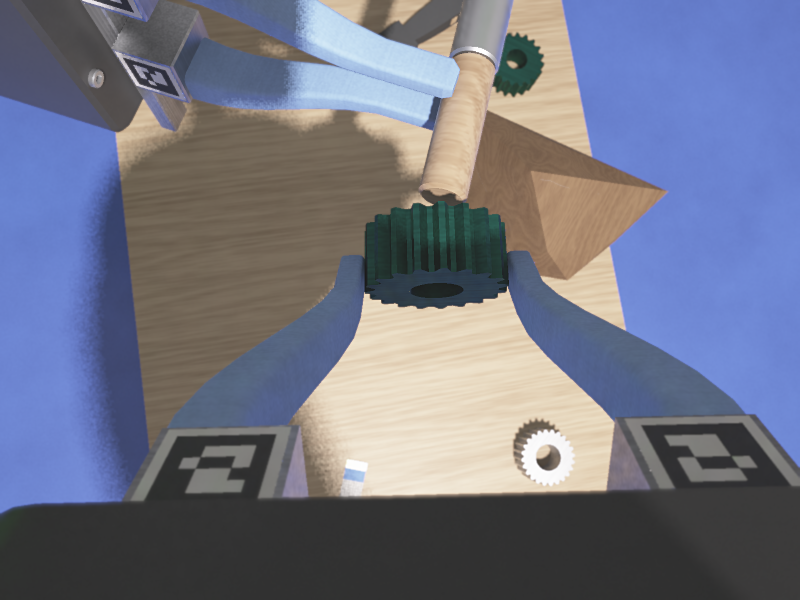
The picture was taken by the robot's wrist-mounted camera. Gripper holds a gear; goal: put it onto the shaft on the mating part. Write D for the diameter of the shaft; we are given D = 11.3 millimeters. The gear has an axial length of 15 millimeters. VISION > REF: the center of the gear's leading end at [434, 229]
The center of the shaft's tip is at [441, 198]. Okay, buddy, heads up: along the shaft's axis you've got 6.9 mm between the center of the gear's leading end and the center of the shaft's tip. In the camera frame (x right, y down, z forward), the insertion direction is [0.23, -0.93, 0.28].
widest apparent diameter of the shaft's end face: 42 px
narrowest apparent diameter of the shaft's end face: 18 px
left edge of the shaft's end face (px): [421, 193]
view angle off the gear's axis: 68 degrees
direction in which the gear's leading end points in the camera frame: [-0.02, -0.96, 0.28]
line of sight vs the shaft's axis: 65 degrees
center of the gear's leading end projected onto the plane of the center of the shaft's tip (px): [440, 202]
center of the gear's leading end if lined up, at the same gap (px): [435, 225]

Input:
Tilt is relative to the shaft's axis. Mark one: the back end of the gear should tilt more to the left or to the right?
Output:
left

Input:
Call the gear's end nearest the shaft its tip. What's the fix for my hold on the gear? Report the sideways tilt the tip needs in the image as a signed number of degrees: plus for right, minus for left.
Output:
14°

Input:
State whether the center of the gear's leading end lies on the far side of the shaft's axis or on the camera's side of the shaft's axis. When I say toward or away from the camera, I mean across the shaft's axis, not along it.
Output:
far side

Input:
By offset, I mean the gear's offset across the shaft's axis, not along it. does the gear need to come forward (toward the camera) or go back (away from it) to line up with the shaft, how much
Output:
forward, 3 mm
